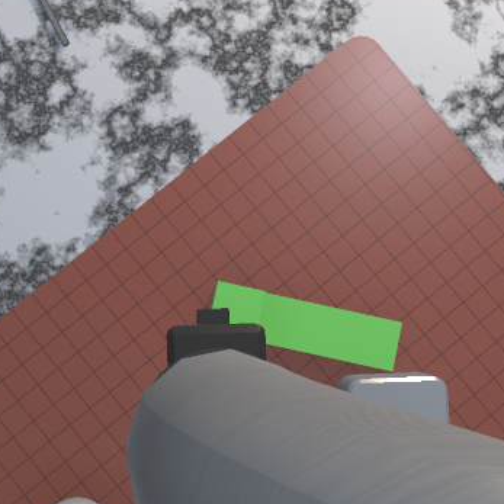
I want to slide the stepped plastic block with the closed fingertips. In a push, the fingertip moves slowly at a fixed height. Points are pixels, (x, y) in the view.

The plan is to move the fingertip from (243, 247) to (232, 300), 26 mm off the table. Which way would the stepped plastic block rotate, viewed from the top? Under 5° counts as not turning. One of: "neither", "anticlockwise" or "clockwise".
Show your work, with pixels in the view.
In the view, it goes mostly down.
The center of mass is at (276, 320).
The push's line passes left of the center of mass.
Pushing down, left of the center of mass, turns it counterclockwise.
Answer: anticlockwise
